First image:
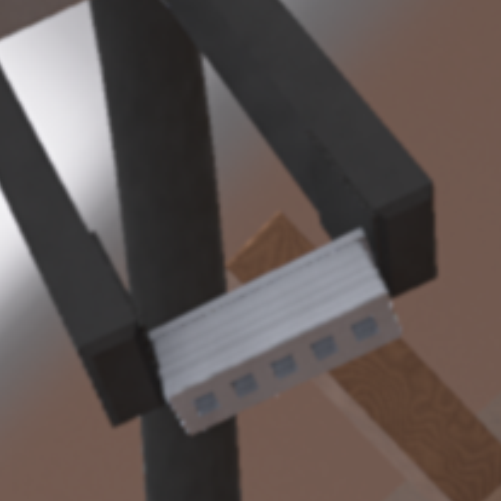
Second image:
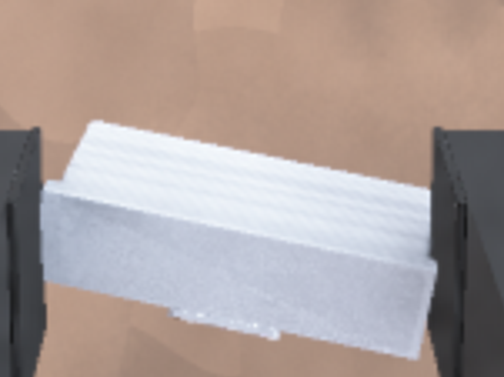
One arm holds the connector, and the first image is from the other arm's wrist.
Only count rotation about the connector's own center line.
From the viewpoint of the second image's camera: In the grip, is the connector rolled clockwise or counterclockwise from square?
Clockwise
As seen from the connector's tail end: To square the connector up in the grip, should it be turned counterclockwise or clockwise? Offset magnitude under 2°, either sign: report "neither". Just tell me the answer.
Counterclockwise
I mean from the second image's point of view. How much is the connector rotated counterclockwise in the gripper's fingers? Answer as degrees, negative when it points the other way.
-8.3
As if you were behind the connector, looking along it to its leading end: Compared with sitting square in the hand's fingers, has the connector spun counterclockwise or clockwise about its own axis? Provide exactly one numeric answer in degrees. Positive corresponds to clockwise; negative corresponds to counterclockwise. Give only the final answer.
8.3
